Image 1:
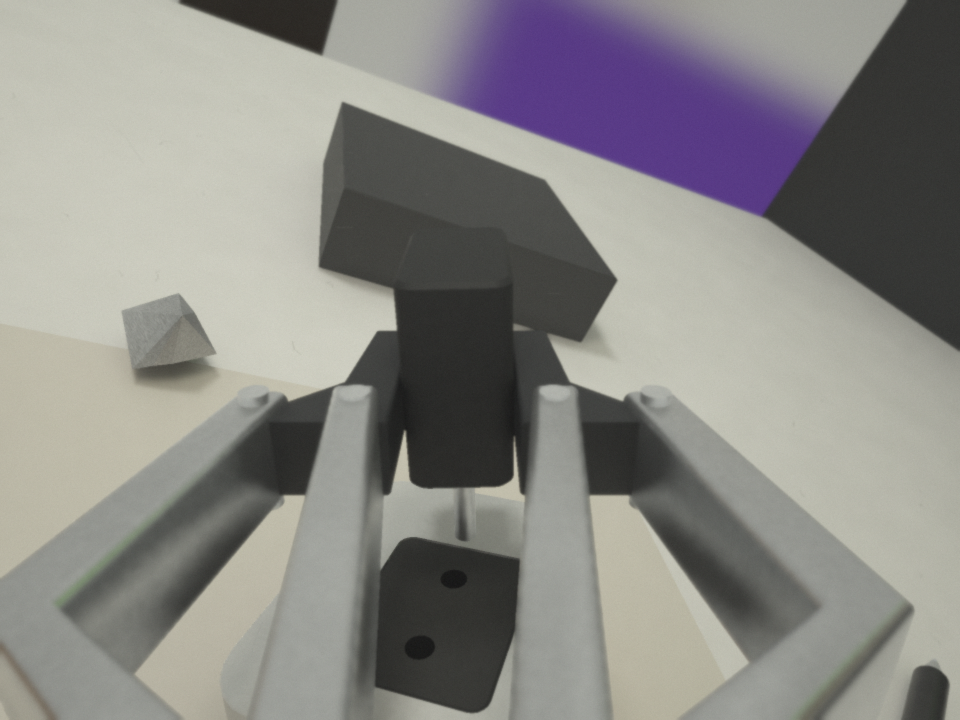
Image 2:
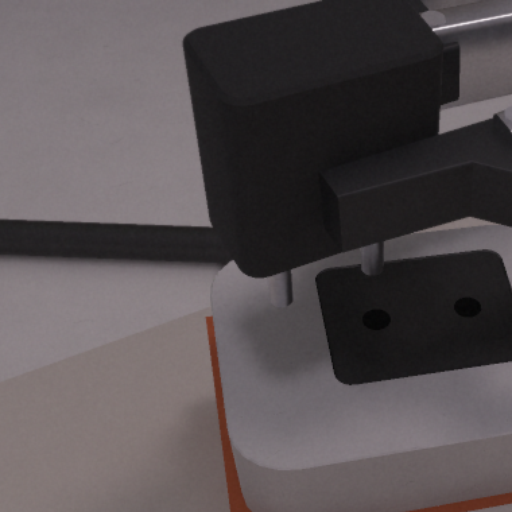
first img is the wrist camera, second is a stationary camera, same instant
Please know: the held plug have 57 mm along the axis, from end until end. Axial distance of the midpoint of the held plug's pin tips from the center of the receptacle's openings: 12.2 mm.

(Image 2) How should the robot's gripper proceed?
Roll the held plug 17° clockwise, as seen from its back end. Shift the held plug 18.3 mm right and 2.6 mm away from the camera. Then push it straight in.

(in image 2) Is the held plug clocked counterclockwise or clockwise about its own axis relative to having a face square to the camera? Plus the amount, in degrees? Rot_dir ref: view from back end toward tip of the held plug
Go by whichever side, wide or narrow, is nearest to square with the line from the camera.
counterclockwise, 24°
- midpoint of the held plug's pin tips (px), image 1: (466, 506)
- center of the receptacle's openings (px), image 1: (437, 610)
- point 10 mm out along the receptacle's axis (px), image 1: (436, 571)
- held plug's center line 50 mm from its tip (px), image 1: (457, 286)
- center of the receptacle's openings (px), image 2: (422, 313)
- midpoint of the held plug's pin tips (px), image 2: (327, 284)
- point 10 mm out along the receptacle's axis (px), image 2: (422, 280)
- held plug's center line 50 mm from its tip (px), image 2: (318, 74)
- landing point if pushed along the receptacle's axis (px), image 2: (331, 325)
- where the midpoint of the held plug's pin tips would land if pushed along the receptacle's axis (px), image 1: (466, 551)

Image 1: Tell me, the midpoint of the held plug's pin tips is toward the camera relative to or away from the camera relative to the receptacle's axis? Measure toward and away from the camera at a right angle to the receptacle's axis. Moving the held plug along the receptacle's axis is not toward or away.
away

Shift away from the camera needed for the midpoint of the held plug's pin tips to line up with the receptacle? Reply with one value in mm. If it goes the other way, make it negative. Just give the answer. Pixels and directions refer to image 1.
-17.4

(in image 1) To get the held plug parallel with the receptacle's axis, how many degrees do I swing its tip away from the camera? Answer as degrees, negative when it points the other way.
-1
